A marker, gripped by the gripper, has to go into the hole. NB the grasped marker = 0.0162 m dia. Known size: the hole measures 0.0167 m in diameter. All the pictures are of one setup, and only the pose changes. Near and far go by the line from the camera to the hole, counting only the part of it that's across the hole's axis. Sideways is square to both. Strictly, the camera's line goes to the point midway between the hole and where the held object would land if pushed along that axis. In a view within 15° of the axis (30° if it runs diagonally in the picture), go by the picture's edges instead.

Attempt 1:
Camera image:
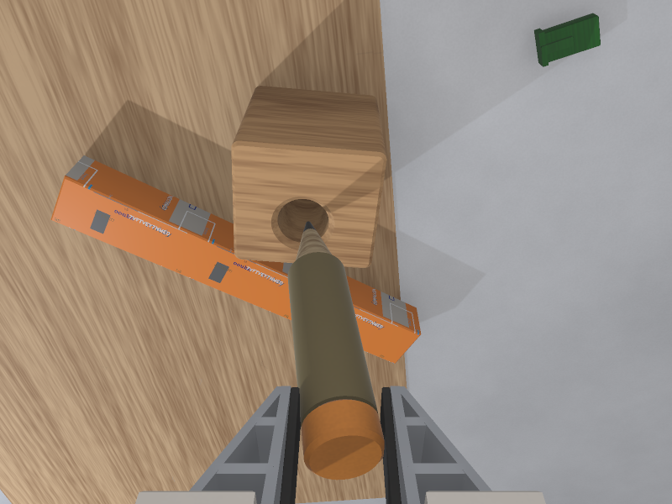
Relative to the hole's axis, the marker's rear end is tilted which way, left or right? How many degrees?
Right, 7.7°

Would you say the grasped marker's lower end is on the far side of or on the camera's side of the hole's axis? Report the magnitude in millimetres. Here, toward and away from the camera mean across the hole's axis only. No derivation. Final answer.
Camera's side, 1 mm

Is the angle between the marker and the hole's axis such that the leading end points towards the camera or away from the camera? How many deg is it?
Towards, 0.2°

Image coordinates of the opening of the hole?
x=302, y=224

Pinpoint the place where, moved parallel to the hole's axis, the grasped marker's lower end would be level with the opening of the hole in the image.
x=308, y=222

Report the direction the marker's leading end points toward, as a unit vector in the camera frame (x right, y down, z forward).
[-0.13, -0.57, 0.81]

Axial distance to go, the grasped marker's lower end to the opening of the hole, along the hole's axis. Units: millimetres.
1 mm

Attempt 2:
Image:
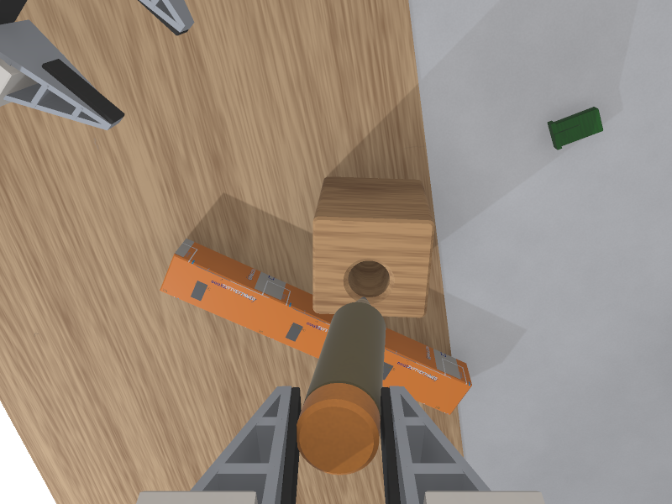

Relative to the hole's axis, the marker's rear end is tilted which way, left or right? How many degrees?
Left, 3.0°

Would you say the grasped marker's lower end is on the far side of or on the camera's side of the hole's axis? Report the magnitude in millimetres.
Camera's side, 9 mm

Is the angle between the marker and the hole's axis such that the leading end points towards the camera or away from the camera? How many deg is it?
Away, 11.3°

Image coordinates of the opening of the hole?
x=368, y=281

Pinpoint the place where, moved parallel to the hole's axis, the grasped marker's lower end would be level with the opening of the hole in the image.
x=364, y=260

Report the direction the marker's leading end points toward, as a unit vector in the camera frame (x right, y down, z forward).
[0.10, -0.23, 0.97]

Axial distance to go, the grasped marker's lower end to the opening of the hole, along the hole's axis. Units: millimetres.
30 mm

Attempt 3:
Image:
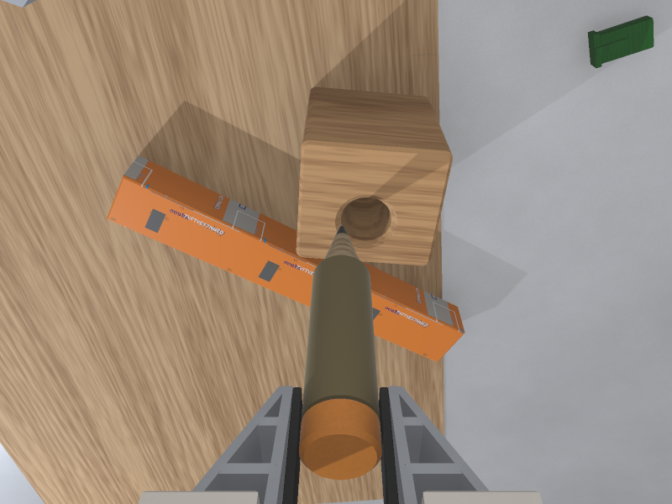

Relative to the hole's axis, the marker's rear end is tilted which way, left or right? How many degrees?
Left, 0.3°

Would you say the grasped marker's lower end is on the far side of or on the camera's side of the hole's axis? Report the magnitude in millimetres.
0 mm

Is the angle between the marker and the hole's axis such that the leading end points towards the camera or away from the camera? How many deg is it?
Away, 0.2°

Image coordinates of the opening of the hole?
x=366, y=222

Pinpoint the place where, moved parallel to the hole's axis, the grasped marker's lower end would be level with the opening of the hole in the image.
x=341, y=223

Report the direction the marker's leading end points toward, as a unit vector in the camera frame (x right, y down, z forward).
[0.01, -0.55, 0.83]

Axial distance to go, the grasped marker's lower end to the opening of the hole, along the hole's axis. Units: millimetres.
3 mm

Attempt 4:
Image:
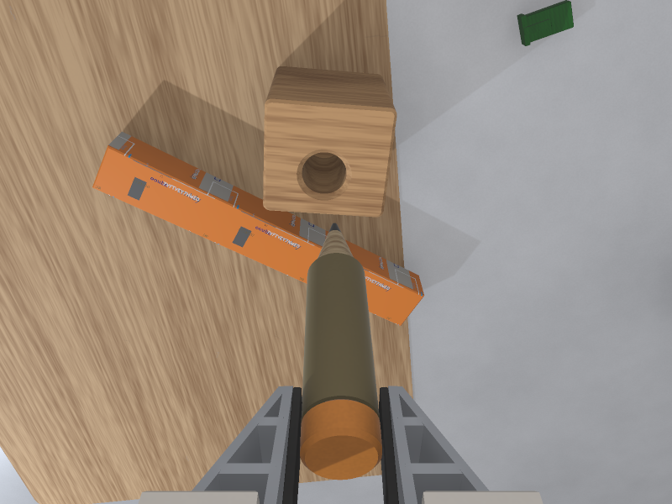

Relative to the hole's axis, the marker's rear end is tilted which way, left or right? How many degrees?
Left, 0.2°

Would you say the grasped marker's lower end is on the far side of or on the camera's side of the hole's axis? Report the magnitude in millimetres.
Far side, 4 mm

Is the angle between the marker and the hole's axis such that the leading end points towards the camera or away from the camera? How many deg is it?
Towards, 4.0°

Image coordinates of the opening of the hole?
x=324, y=175

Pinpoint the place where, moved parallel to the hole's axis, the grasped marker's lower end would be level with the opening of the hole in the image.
x=333, y=184

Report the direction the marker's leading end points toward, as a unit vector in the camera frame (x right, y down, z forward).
[-0.03, -0.57, 0.82]

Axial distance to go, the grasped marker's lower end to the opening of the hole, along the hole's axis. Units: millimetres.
33 mm

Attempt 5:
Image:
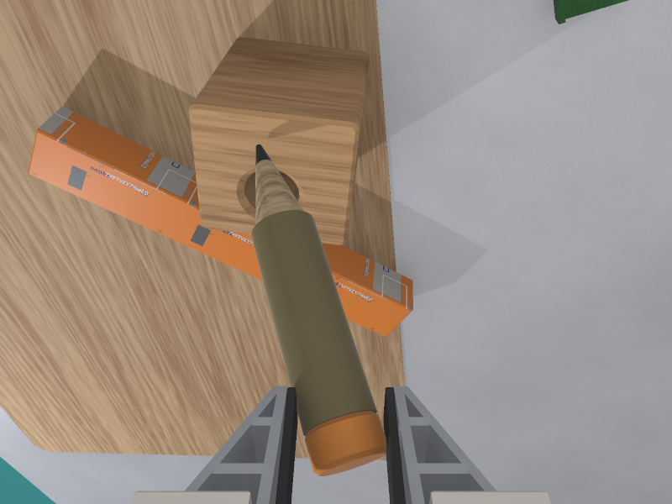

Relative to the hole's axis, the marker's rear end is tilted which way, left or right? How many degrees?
Right, 28.6°

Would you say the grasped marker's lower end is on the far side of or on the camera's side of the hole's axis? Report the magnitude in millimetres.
Camera's side, 16 mm

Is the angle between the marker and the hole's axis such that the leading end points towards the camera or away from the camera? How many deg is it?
Towards, 12.3°

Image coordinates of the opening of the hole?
x=270, y=196

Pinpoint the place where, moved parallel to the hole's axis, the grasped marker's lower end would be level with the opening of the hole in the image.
x=260, y=142

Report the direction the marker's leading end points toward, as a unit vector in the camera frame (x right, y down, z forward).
[-0.29, -0.84, 0.45]

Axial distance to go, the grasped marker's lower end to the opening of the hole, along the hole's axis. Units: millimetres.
2 mm

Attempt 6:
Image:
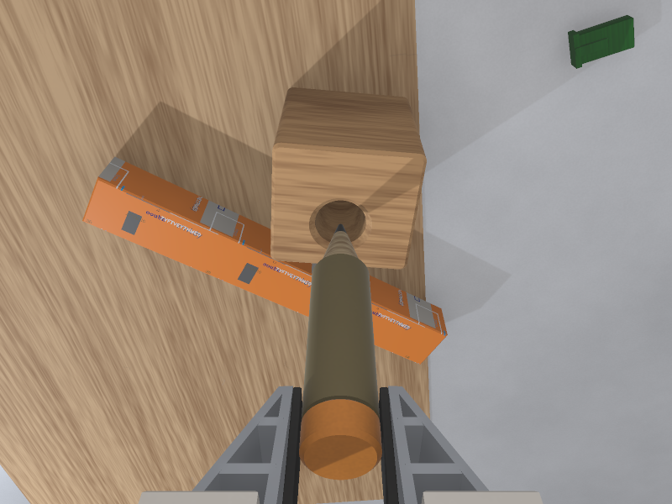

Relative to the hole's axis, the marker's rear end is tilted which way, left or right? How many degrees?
0.0°

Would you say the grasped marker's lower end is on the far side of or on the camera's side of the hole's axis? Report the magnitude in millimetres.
0 mm

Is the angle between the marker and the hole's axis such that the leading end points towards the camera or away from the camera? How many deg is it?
0.0°

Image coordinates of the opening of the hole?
x=340, y=225

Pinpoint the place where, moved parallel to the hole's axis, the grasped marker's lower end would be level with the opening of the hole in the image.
x=340, y=225

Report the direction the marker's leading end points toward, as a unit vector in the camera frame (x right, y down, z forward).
[0.00, -0.56, 0.83]

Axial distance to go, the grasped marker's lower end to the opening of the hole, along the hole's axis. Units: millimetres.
0 mm

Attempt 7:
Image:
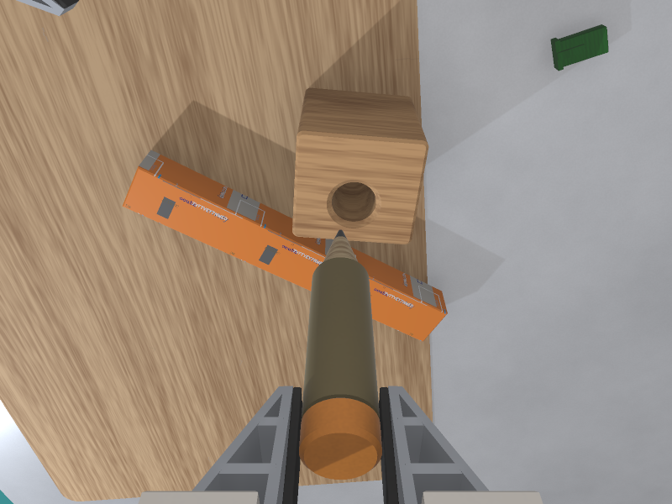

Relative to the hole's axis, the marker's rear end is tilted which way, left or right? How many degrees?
0.0°

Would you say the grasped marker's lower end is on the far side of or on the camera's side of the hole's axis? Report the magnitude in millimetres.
Camera's side, 5 mm

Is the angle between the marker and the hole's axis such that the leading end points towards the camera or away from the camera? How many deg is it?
0.0°

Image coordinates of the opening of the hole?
x=354, y=204

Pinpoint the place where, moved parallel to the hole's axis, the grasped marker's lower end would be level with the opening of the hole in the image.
x=340, y=193

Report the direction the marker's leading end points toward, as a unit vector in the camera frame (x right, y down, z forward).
[0.00, -0.54, 0.84]

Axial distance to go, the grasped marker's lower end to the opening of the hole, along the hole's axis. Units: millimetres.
28 mm

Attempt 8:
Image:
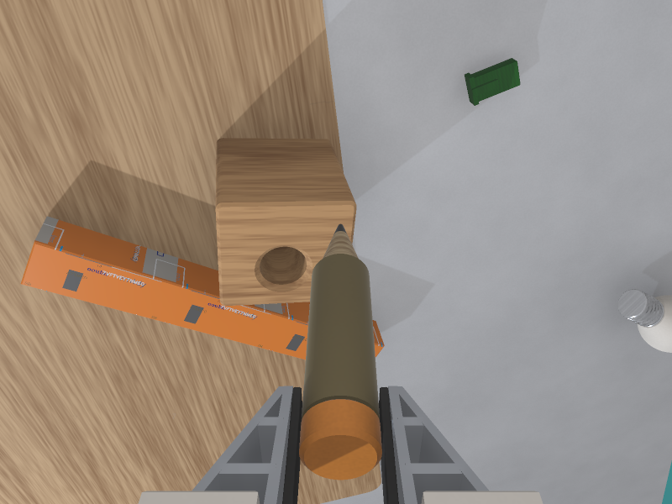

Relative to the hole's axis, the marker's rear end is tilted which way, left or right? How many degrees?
Left, 10.1°

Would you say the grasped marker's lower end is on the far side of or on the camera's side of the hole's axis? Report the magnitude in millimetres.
Camera's side, 18 mm

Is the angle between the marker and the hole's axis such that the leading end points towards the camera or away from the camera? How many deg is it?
Away, 2.4°

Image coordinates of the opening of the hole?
x=283, y=269

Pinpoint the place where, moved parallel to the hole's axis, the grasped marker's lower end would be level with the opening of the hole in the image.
x=336, y=213

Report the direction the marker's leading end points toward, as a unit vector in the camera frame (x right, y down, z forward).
[0.00, -0.56, 0.83]

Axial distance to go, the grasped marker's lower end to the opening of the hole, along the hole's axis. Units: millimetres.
8 mm
